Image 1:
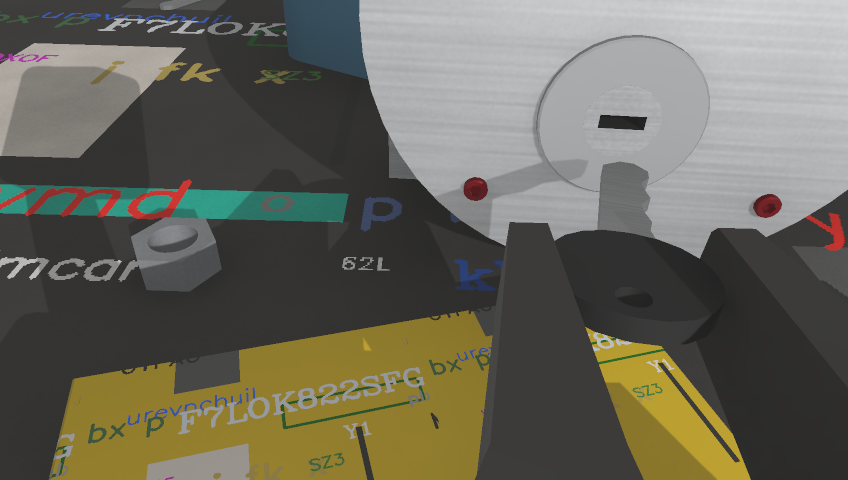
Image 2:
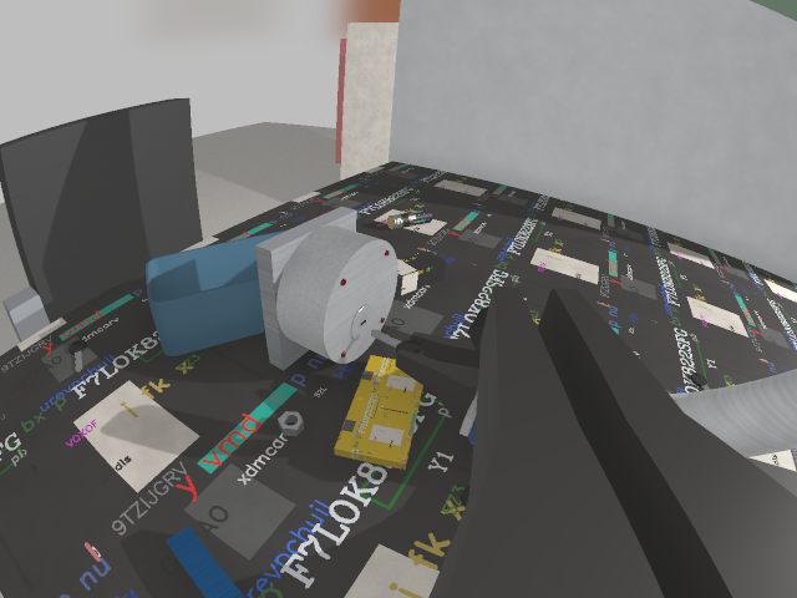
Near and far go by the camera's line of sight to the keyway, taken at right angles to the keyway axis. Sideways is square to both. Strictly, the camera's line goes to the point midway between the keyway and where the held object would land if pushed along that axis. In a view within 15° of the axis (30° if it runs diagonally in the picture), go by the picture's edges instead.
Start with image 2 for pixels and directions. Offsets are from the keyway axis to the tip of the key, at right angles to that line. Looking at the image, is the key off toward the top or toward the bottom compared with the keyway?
It's off toward the bottom of the image.
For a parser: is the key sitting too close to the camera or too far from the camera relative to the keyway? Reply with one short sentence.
It is too far from the camera.
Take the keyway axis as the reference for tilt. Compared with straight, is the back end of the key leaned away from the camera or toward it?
Toward the camera
